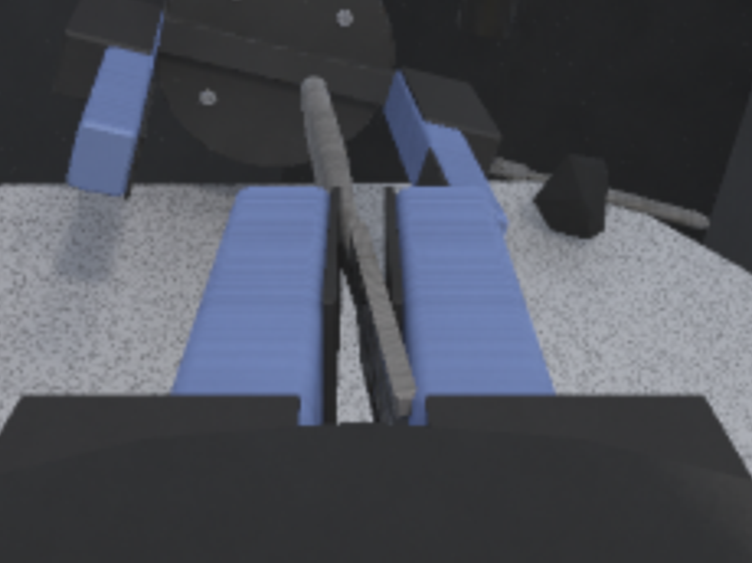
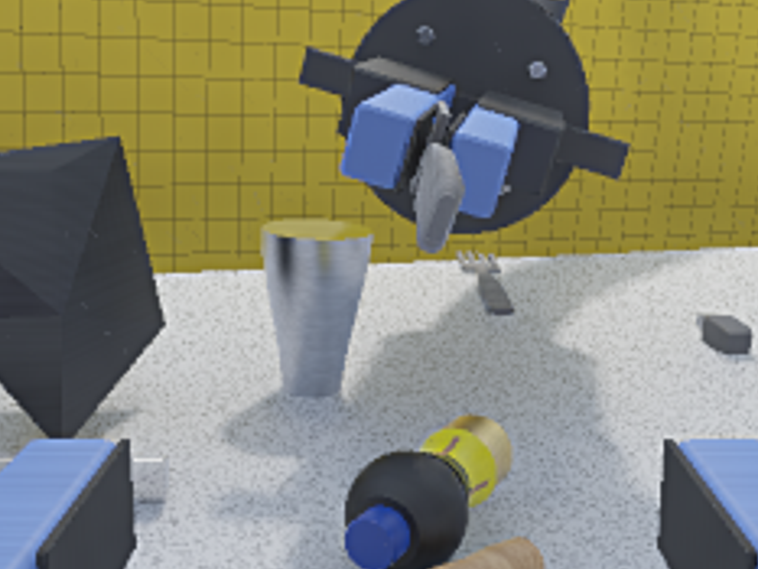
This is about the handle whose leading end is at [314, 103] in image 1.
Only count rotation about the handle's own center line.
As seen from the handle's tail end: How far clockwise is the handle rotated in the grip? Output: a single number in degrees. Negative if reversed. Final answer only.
-4
